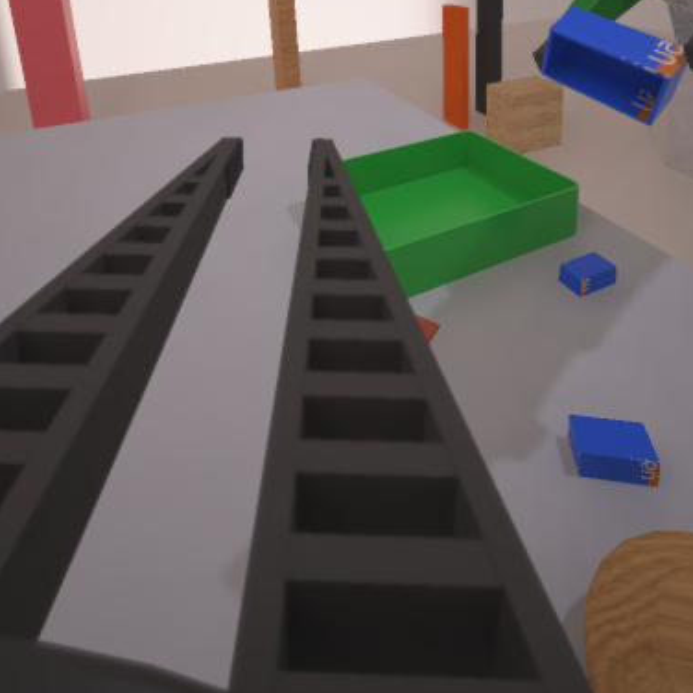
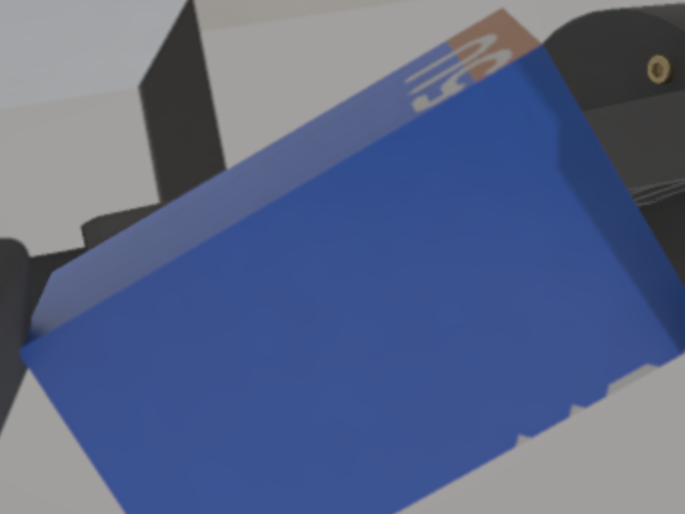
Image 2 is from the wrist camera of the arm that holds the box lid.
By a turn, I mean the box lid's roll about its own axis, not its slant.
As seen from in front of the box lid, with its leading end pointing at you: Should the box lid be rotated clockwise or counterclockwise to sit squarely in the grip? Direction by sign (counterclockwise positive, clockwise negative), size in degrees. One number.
31.3
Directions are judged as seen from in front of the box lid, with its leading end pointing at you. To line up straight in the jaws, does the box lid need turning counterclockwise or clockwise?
Counterclockwise
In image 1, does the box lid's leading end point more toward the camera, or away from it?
Toward
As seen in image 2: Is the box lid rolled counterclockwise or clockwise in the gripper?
Counterclockwise
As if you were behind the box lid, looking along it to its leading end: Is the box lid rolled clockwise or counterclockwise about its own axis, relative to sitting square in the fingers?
Counterclockwise
